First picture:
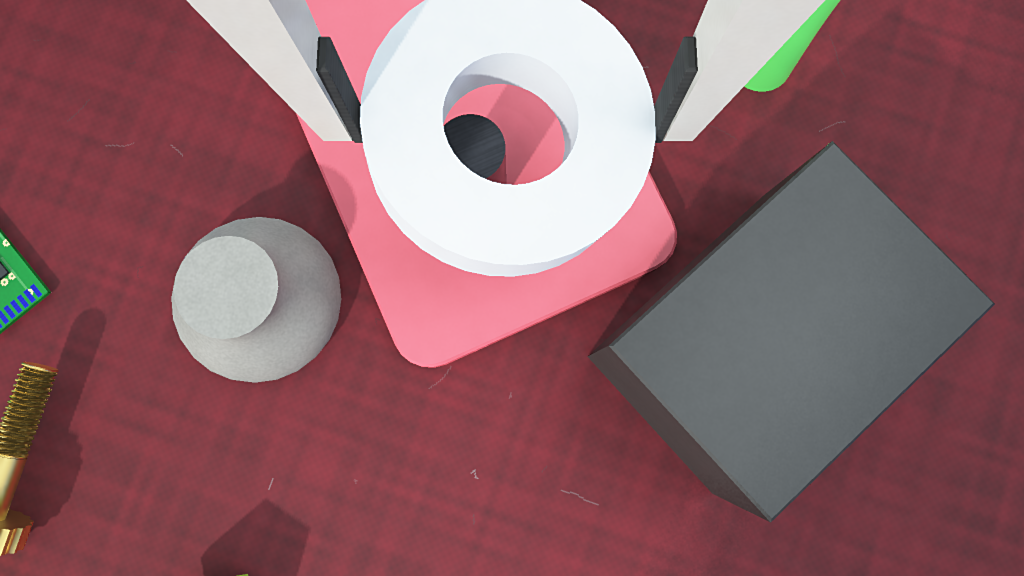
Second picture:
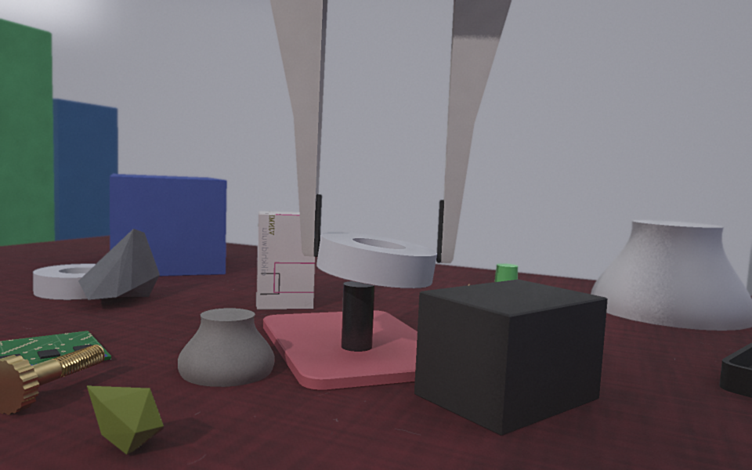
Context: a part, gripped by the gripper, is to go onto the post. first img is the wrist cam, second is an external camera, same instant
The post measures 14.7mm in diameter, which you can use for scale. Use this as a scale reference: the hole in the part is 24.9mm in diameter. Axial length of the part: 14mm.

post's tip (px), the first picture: (470, 147)
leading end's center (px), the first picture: (503, 143)
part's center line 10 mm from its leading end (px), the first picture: (508, 126)
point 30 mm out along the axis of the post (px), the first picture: (460, 89)
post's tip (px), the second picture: (359, 284)
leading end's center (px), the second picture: (374, 273)
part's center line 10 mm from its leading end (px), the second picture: (377, 252)
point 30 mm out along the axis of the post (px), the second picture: (361, 219)
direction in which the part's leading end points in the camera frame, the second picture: [-0.16, 0.98, 0.12]
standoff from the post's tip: 5 mm
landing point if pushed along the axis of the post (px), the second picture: (373, 285)
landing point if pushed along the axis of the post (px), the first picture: (503, 152)

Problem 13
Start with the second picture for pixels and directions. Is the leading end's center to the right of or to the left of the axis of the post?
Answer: right

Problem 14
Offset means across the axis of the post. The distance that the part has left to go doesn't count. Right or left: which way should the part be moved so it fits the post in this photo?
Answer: left

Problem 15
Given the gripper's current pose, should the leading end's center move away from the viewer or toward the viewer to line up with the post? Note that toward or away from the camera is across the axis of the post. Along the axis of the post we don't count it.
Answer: away

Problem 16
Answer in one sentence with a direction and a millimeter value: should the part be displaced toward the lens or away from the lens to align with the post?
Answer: It should be displaced 1 mm away from the lens.

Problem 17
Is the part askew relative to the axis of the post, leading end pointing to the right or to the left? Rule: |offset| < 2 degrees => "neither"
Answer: left
